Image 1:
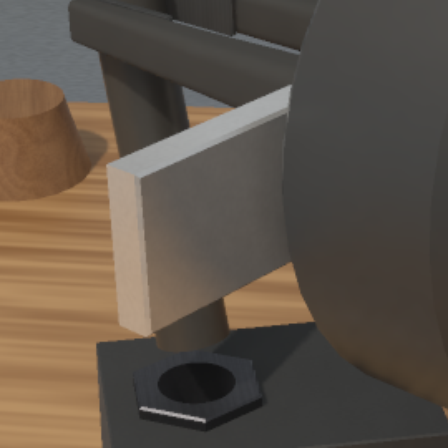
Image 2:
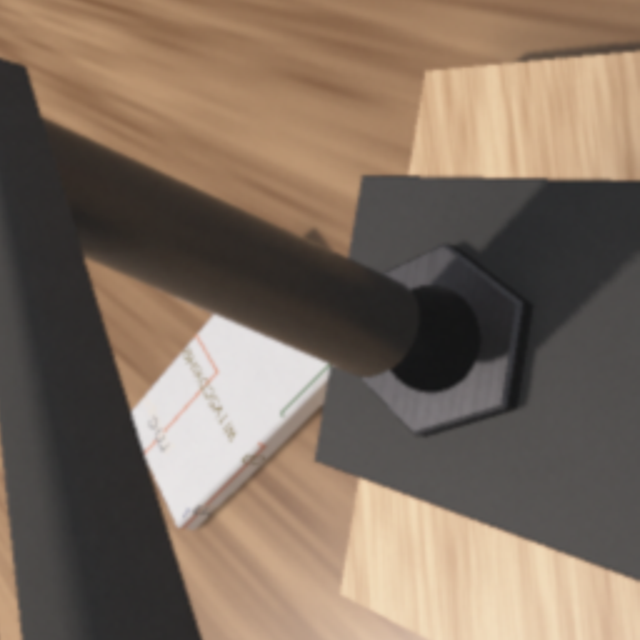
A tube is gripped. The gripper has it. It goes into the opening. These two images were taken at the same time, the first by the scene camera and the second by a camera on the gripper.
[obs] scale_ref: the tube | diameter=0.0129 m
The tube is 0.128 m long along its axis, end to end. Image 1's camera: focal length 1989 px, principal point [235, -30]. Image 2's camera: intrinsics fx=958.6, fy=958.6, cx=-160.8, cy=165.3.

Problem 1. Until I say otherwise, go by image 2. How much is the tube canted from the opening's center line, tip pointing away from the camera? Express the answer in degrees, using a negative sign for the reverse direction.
-8
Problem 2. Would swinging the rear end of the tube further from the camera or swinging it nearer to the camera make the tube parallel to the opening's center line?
Nearer
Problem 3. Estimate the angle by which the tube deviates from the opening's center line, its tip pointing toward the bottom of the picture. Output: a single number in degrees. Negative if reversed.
11
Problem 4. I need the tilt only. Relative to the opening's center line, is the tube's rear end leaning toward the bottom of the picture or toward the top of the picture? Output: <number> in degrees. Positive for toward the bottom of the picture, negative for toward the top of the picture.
-11
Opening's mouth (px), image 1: [196, 382]
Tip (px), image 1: [193, 337]
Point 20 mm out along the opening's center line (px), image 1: [192, 280]
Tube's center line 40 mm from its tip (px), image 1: [149, 116]
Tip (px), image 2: [374, 327]
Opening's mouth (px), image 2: [427, 338]
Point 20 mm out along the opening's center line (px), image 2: [307, 313]
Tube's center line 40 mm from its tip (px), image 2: [98, 203]
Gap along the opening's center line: 9.0 mm
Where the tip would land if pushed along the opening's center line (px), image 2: [426, 338]
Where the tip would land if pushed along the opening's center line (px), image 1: [195, 382]
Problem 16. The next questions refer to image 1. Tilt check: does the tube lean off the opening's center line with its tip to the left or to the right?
Right
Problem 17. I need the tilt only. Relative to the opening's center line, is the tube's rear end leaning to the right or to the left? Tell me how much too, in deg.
Left, 9°
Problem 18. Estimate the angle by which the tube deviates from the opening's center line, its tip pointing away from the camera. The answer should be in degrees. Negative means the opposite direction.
-10
